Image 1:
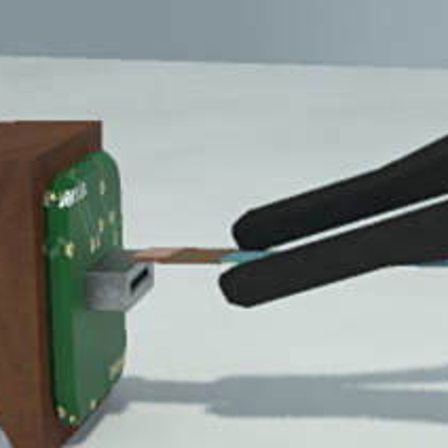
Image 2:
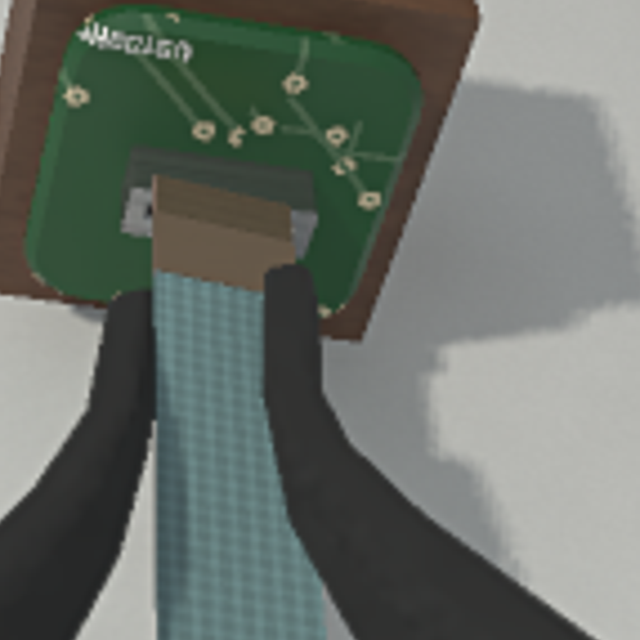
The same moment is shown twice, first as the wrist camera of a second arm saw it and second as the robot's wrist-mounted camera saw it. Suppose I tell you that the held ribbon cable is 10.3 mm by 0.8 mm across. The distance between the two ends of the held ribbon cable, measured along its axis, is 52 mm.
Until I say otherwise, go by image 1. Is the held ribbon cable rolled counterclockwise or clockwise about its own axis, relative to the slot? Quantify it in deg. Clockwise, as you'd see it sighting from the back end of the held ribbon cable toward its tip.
6° clockwise
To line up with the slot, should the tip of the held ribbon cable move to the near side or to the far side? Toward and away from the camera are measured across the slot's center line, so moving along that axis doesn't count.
far side
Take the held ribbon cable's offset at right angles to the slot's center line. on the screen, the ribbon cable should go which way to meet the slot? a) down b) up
a
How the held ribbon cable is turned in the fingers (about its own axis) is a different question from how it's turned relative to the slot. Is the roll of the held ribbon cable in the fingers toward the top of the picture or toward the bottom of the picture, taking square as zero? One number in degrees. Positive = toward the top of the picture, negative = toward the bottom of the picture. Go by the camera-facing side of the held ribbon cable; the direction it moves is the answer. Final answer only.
29
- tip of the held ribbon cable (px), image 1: (141,254)
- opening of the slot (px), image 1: (141,279)
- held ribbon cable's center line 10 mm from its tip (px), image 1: (228,256)
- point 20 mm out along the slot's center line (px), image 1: (317,282)
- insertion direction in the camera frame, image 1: [-0.96, -0.01, 0.29]
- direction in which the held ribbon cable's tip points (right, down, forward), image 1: [-0.95, -0.02, 0.30]
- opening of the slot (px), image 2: (219,223)
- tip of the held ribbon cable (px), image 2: (222,194)
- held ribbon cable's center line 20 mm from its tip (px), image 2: (230,394)
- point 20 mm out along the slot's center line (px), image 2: (232,422)
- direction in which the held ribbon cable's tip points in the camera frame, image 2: [-0.05, -0.58, 0.81]
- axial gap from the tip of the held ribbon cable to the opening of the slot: 0.2 mm
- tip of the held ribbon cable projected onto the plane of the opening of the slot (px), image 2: (221,192)
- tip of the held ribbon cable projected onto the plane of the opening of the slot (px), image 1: (139,254)
